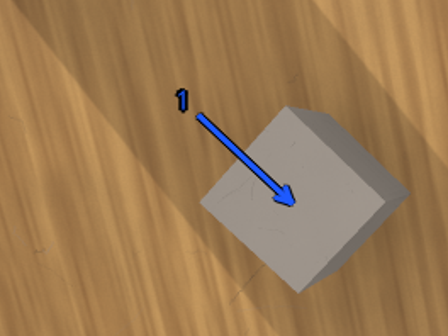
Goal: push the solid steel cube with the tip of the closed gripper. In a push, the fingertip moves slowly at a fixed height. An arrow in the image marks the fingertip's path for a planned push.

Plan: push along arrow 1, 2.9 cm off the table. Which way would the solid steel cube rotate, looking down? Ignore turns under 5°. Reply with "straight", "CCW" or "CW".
CCW
